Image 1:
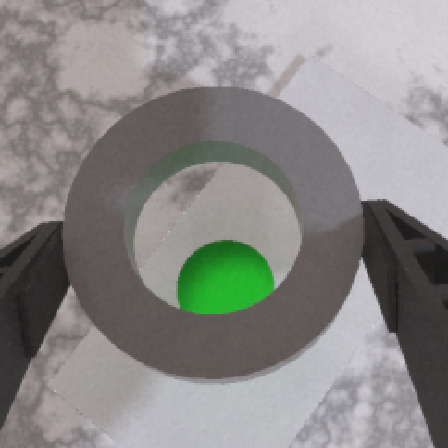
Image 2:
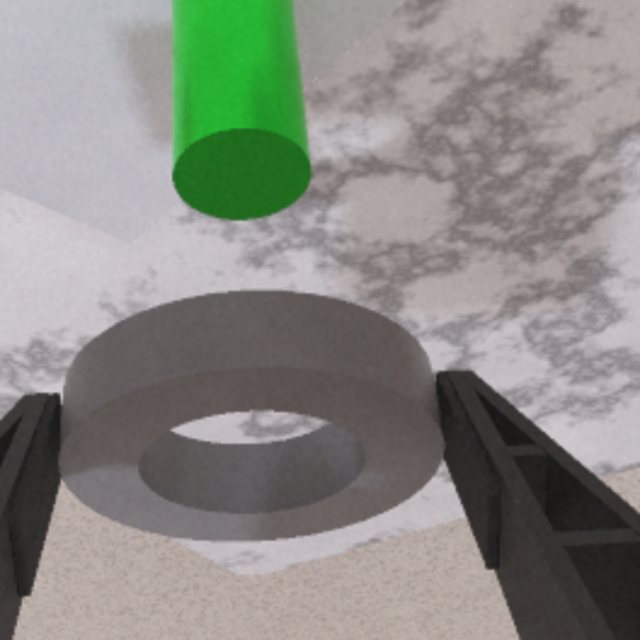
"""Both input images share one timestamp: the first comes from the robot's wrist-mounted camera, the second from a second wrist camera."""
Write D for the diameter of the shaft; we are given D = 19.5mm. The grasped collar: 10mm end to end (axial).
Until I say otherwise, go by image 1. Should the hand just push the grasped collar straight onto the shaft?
Yes. It's lined up and straight, so slide it straight on.
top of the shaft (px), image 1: (225, 288)
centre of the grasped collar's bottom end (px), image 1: (217, 240)
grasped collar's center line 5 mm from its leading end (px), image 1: (215, 232)
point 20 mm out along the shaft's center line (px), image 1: (219, 267)
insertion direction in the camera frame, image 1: [0.01, 0.28, 0.96]
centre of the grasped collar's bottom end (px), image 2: (248, 393)
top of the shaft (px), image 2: (242, 176)
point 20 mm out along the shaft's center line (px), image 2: (248, 293)
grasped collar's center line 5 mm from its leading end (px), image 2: (250, 430)
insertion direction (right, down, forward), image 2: [-0.05, -0.79, 0.61]
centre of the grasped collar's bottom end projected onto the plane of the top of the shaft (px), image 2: (237, 183)
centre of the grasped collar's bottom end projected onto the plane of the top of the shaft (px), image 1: (228, 281)

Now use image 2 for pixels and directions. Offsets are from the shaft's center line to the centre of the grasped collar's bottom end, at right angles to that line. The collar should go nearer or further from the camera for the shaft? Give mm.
Nearer, 1.3 mm.

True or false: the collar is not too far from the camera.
False

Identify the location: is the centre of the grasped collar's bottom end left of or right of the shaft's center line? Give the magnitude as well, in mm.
left, 0.7 mm
